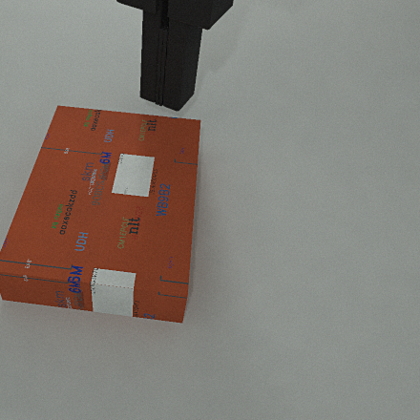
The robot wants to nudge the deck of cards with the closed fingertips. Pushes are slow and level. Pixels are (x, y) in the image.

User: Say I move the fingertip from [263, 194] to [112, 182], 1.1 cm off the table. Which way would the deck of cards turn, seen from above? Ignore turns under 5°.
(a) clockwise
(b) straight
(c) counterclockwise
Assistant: c
